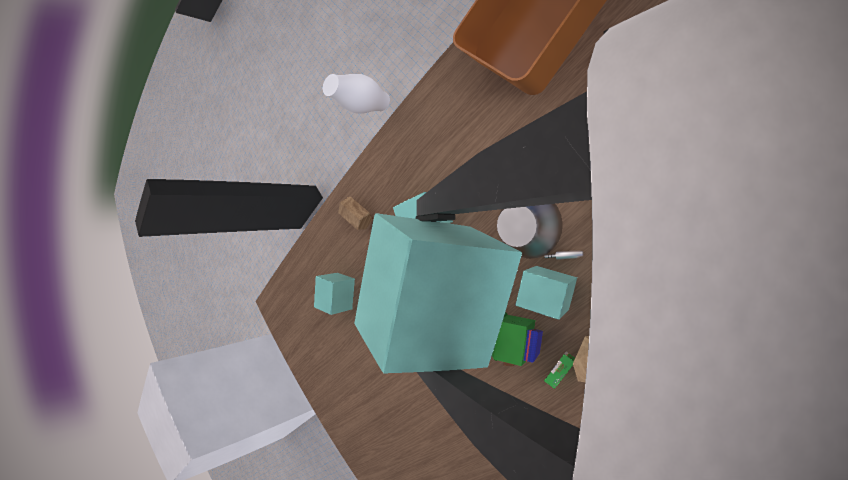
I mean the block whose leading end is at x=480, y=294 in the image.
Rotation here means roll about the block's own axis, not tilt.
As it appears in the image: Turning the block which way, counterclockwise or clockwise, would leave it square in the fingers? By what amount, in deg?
counterclockwise, 16°
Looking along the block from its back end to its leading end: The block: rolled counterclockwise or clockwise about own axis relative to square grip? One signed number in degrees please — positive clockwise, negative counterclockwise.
16
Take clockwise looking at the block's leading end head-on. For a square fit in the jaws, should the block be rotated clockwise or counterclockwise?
clockwise
